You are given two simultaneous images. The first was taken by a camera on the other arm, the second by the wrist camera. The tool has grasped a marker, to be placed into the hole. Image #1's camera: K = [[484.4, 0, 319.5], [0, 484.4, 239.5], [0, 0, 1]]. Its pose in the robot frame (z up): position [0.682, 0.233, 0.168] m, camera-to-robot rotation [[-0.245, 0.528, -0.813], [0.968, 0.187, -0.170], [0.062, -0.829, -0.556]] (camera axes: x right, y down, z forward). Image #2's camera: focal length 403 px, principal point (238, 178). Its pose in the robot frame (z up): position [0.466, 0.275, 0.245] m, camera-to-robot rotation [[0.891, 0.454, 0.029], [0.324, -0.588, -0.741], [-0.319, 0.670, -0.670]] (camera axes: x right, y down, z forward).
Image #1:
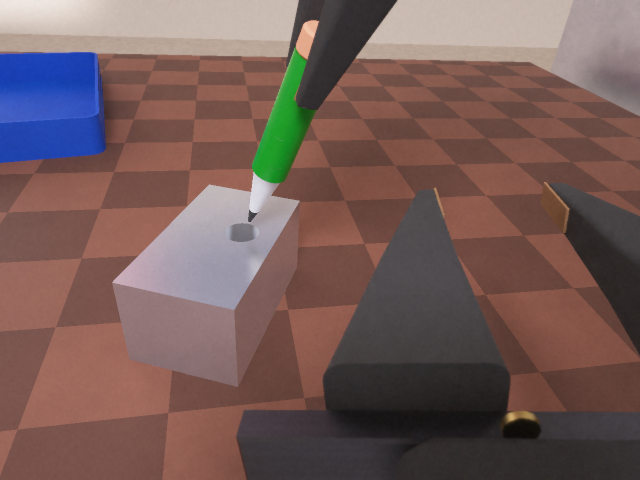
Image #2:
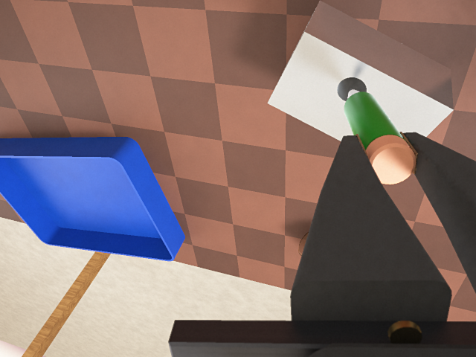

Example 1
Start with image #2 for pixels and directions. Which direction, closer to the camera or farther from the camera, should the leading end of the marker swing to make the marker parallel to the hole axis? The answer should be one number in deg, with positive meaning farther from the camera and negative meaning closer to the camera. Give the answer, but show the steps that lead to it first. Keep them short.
Leading end at (350, 89)
50 mm back along its center line: (368, 121)
If it were straight, that would be at (335, 147)
The difference has a component of 27.3 px closer to the camera
At about 1.84 px/mm, that's 27.3 / 1.84 = 14.8 mm
Its back end leans asin(14.8 / 50) = 17° that way, so its leading end points farther from the camera
Answer: -17
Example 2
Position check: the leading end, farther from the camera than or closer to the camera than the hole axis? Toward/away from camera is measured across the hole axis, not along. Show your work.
Image #2: leading end at (350, 89), hole at (351, 90)
Image #1: leading end at (249, 220), hole at (241, 232)
Let g be the gap along the axis, d the offset away from image #2's camera, and s the offset to the right in image #2
s ≈ -0.6 mm
In image #2 it looks -0.1 mm out along the axis: 0.52 g + 0.85 d = -0.1
In image #1 it looks 5.1 mm out along the axis: 0.84 g + 0.04 d - 0.54 s = 5.1
Solving: g = 5.9 mm, d = -3.7 mm
Answer: closer
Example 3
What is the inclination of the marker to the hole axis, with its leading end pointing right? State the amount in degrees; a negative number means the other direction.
-12
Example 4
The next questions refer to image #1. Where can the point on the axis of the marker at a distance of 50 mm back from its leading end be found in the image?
(284, 133)
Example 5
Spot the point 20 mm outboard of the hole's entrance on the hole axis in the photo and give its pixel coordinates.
(240, 194)
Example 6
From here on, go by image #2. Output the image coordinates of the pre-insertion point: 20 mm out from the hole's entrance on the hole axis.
(346, 110)
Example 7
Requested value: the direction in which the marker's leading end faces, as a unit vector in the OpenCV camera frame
[0.09, -0.47, 0.88]
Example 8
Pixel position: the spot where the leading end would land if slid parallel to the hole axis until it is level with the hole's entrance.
(351, 84)
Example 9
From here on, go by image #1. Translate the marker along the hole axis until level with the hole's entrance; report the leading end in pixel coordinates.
(249, 231)
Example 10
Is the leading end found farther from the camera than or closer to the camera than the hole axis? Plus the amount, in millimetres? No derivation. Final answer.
farther, 0.4 mm
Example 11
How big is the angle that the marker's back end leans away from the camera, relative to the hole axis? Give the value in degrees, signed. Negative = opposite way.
-14
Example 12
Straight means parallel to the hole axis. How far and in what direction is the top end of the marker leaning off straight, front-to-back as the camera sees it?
14° toward the camera
